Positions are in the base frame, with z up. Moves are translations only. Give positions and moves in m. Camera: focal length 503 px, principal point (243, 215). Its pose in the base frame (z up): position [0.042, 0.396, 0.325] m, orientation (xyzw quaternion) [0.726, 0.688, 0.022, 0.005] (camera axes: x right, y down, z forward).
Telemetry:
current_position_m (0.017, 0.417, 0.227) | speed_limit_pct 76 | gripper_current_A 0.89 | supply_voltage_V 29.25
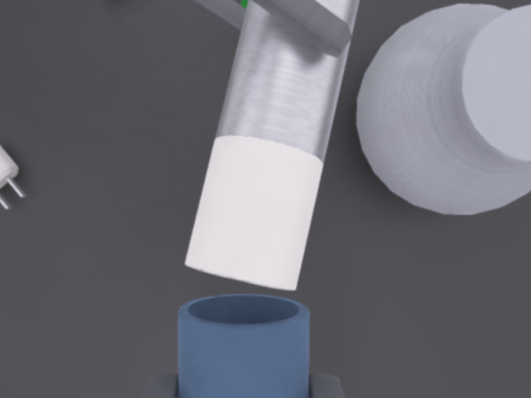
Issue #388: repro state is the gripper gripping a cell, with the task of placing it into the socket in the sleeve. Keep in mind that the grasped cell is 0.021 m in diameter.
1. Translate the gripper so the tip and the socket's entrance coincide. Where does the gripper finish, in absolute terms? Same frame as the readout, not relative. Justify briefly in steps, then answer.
Now at (0.017, 0.417, 0.227)
Move by (0.009, 0.001, -0.013)
x: 0.017 + 0.009 = 0.026
y: 0.417 + 0.001 = 0.418
z: 0.227 - 0.013 = 0.214
Final answer: (0.026, 0.418, 0.214)
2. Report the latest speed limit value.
76%
